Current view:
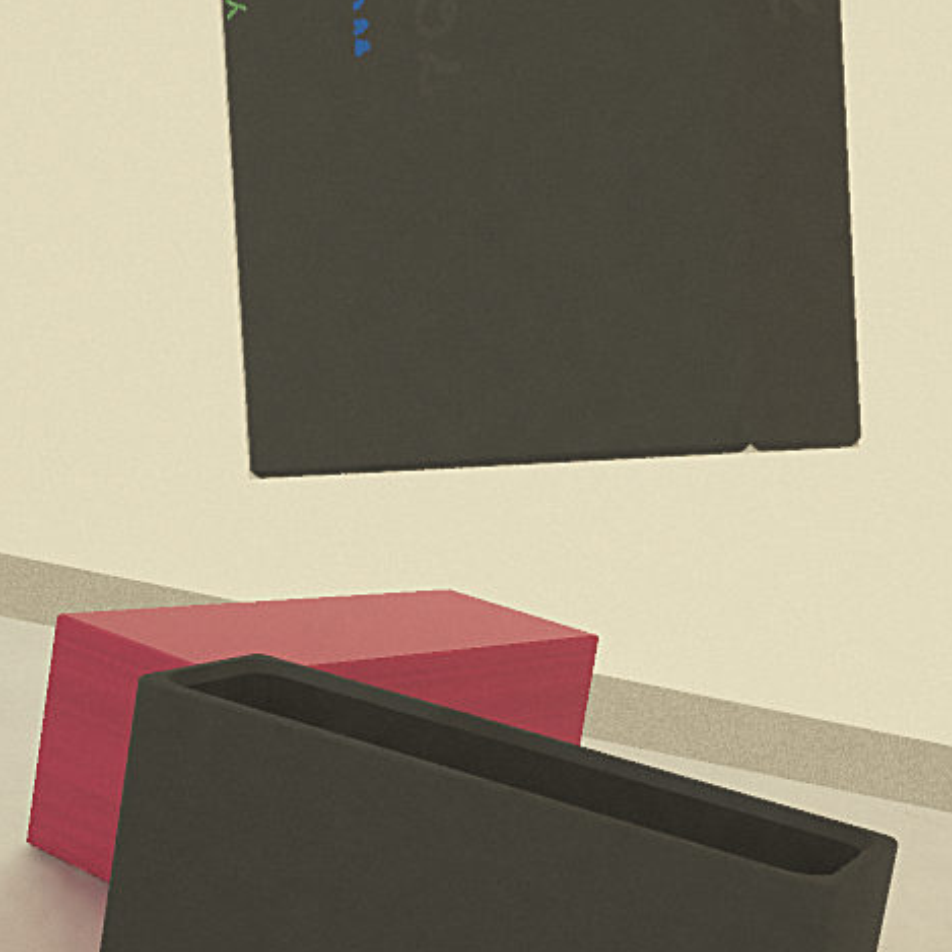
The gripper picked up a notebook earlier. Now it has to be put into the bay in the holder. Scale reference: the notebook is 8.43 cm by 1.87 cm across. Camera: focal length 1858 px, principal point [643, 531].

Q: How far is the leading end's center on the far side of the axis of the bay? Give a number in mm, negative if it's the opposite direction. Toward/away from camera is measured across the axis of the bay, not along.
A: -7.0
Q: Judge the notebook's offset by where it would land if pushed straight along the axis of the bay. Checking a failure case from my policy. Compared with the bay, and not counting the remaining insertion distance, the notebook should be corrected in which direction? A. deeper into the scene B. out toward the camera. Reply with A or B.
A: A
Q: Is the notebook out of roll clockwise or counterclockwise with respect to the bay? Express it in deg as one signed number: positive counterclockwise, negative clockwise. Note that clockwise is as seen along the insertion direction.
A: -20
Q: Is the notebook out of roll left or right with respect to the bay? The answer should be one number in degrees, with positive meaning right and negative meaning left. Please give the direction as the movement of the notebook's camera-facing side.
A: -20
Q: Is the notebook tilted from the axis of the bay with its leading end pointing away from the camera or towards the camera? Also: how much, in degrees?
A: towards, 6°
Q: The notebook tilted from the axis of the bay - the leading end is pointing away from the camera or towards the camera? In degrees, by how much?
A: towards, 6°
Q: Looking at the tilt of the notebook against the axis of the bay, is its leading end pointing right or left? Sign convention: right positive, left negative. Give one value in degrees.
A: 13
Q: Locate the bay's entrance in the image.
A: [507, 754]
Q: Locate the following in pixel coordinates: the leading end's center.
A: [523, 464]
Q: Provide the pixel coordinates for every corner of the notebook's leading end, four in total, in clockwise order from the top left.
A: [250, 479], [755, 452], [863, 446], [358, 473]
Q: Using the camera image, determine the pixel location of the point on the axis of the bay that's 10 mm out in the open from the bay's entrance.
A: [521, 673]
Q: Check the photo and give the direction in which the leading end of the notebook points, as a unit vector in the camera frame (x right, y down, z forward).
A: [0.05, 1.00, 0.04]
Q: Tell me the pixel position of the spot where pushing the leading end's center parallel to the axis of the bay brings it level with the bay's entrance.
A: [473, 765]
